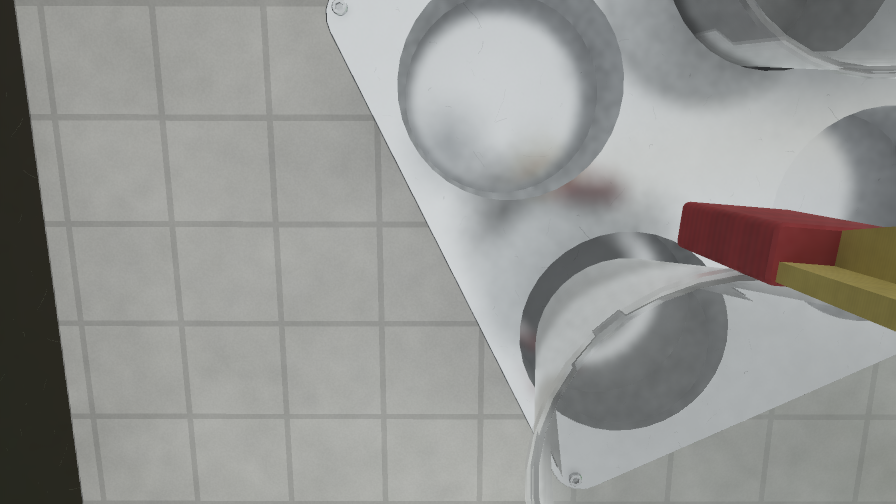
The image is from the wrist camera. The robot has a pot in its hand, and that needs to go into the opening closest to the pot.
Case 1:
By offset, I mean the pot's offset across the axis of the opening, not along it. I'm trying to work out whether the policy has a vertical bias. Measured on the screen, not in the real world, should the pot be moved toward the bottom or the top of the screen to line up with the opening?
Top
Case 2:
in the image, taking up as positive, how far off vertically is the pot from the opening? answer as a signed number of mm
-1.9 mm
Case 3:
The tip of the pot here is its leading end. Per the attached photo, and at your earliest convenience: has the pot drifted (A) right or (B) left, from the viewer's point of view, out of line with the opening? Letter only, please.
B
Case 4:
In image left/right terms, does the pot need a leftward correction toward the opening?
No
